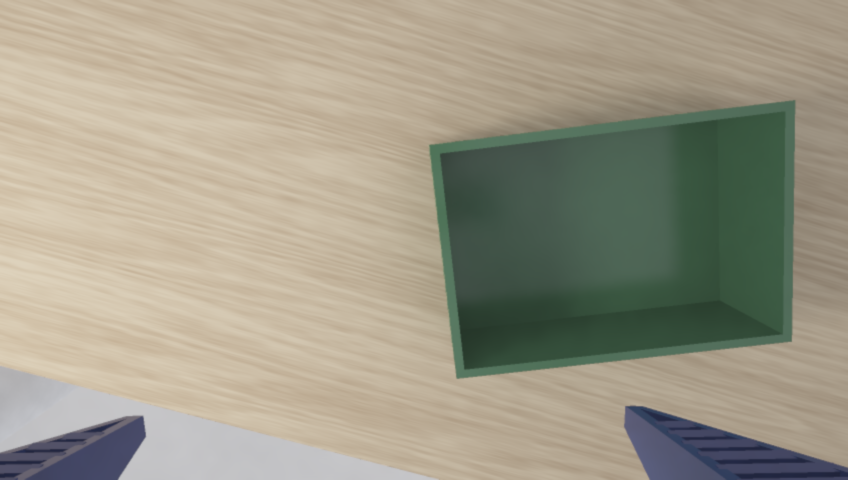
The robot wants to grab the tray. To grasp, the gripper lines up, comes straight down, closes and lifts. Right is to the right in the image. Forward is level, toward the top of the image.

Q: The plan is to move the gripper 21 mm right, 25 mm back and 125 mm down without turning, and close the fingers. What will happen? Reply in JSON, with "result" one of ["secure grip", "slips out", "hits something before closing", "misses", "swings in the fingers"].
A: {"result": "secure grip"}
